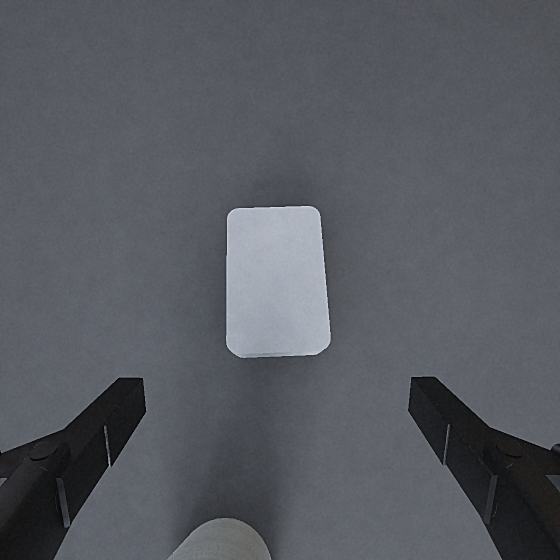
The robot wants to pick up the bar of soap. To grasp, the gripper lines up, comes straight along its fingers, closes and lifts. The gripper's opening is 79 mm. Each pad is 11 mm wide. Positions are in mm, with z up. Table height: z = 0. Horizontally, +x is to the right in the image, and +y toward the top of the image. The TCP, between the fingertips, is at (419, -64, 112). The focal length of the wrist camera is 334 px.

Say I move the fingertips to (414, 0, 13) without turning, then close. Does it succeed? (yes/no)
yes
